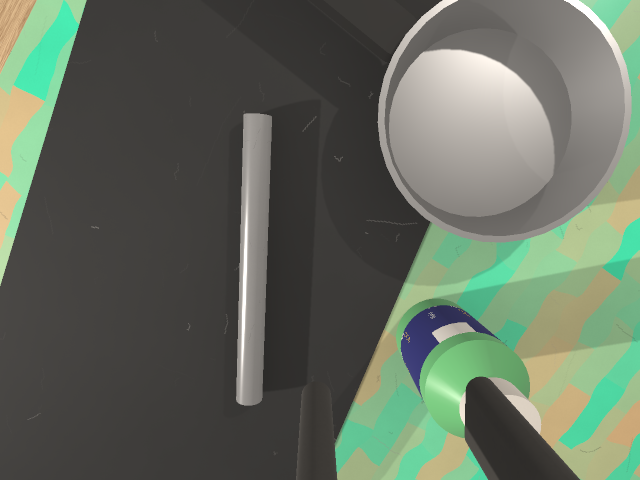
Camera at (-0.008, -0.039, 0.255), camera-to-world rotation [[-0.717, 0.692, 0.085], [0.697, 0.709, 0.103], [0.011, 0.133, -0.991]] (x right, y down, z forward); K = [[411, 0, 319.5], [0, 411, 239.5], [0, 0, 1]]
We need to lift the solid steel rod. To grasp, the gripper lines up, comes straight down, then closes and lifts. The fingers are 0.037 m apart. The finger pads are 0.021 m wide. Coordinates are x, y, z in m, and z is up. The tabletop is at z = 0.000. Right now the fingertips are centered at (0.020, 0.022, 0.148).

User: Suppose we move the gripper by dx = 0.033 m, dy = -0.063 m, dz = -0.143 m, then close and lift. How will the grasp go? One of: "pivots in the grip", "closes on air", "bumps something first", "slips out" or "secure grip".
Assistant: secure grip
